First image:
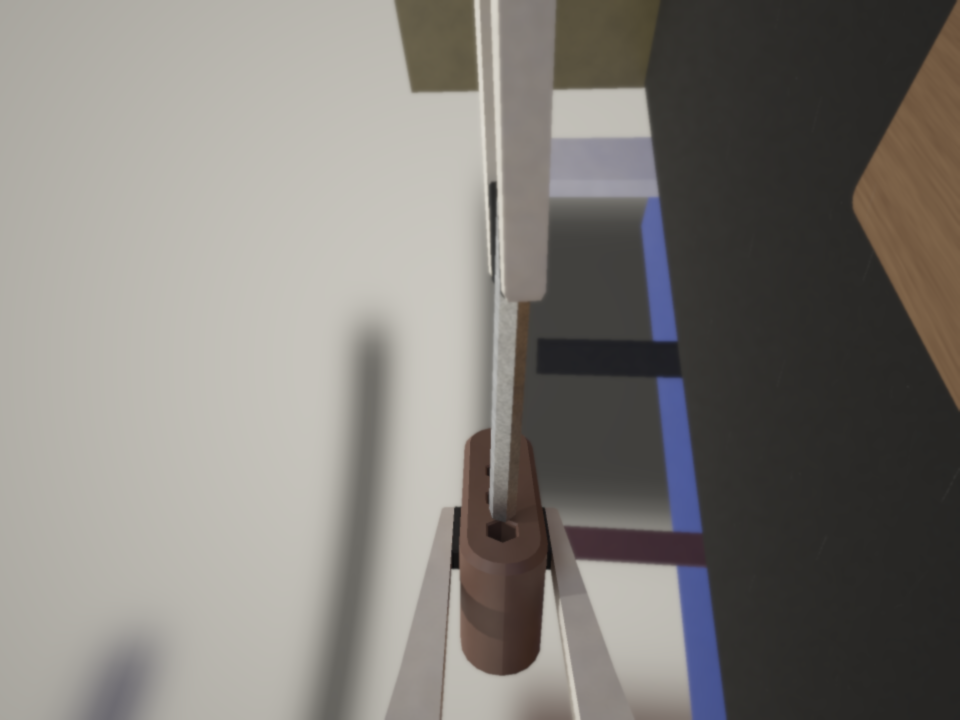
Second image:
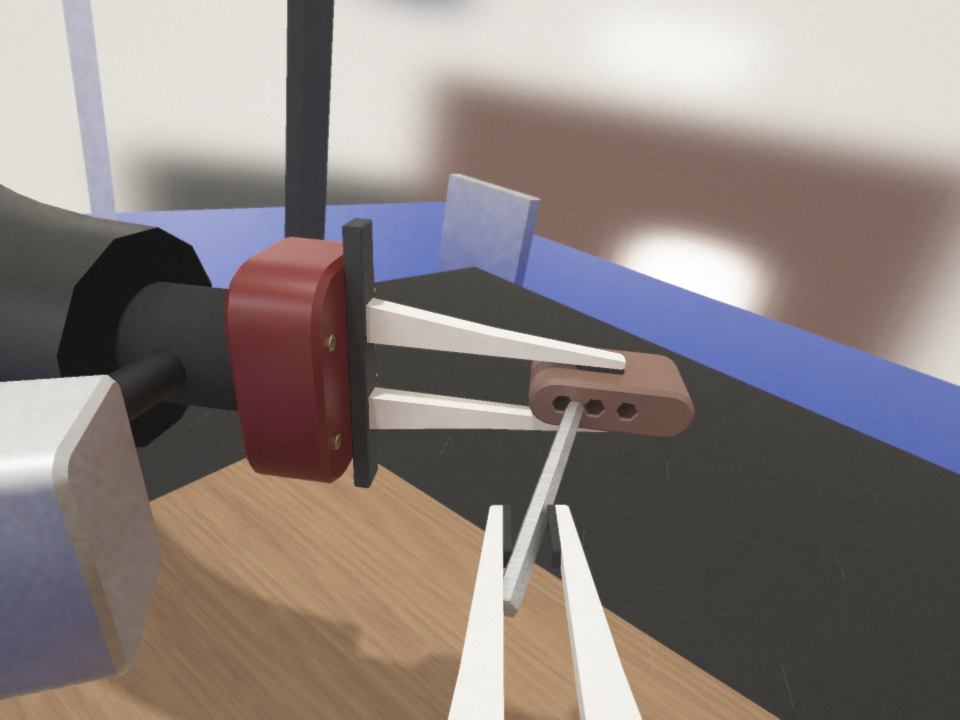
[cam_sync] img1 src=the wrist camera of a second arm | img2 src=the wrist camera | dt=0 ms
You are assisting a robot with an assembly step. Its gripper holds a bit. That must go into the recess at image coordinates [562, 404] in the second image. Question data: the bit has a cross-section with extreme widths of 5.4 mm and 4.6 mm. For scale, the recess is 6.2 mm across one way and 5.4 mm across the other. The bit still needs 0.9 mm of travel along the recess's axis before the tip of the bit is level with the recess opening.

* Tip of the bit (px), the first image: (502, 512)
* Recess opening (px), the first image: (502, 529)
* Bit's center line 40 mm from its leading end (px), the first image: (510, 340)
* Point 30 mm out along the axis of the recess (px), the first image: (506, 387)
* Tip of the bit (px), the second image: (575, 408)
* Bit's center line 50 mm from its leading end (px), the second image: (537, 514)
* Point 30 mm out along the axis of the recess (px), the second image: (563, 464)
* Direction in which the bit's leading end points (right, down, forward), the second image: [0.32, -0.41, 0.86]
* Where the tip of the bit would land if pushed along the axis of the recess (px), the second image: (575, 406)
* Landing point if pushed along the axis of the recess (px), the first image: (502, 516)

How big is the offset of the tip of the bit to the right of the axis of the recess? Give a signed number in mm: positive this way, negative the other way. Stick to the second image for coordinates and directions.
3.9

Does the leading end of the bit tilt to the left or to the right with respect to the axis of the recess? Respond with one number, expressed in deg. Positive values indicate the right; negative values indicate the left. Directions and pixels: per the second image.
11

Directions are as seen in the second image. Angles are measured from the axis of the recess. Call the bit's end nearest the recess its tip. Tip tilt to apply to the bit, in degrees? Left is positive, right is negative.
+11°

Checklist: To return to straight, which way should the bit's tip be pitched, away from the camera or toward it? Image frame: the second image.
The tip should be pitched 2° toward the camera.

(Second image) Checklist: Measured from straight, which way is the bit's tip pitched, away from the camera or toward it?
The tip is pitched 2° away from the camera.

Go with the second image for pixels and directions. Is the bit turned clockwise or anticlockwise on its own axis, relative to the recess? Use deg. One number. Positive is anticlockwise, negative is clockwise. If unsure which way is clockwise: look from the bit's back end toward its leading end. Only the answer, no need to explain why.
13

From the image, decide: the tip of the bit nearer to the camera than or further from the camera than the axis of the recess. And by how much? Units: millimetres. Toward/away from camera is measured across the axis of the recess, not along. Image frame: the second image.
Further, 0.8 mm

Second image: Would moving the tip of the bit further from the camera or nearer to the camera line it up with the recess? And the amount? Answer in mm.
Nearer, 0.8 mm

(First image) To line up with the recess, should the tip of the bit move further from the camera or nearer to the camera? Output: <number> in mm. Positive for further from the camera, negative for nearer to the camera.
-3.9
